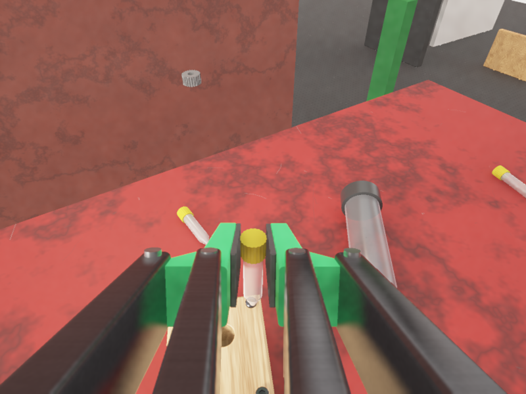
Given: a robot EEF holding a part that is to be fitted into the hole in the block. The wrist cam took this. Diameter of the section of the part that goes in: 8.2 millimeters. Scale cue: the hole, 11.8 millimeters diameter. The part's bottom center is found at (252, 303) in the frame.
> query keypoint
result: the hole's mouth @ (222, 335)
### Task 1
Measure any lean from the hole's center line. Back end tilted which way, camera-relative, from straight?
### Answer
Away from the camera.

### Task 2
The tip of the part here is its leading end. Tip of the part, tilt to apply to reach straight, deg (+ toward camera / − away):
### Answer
-4°

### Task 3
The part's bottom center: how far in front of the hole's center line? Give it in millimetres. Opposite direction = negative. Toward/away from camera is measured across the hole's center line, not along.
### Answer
-0.1

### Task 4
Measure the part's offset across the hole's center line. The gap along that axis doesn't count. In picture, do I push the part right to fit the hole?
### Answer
No

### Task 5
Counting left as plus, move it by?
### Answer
15.8 mm
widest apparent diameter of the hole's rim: 24 px
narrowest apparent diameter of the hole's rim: 22 px
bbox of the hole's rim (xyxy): [211, 323, 234, 346]
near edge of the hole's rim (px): (223, 346)
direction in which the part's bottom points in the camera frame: [-0.02, 0.78, 0.62]
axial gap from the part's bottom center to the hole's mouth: 25.4 mm
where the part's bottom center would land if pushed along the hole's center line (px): (254, 329)
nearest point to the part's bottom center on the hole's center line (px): (218, 309)
